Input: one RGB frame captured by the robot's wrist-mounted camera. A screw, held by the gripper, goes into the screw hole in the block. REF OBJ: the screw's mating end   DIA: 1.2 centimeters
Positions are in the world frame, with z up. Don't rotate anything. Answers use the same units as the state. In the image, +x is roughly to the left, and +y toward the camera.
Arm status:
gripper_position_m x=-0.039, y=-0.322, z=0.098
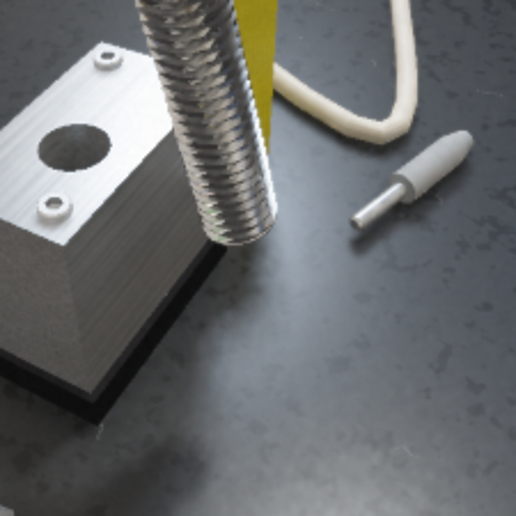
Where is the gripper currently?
x=-0.039, y=-0.322, z=0.098
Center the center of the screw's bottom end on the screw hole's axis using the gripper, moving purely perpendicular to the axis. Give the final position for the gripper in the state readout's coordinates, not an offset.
x=-0.014, y=-0.345, z=0.098
